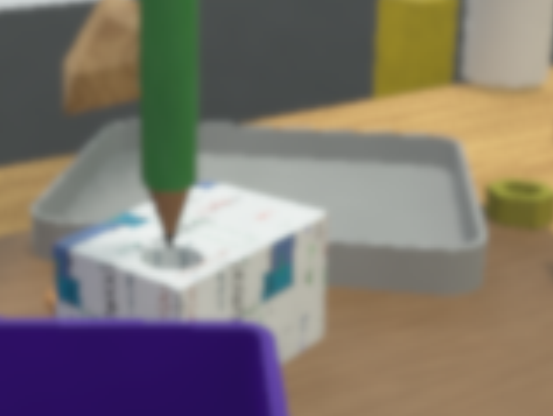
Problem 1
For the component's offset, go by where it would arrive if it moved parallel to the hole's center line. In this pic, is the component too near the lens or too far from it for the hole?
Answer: Too near

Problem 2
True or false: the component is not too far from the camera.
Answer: True
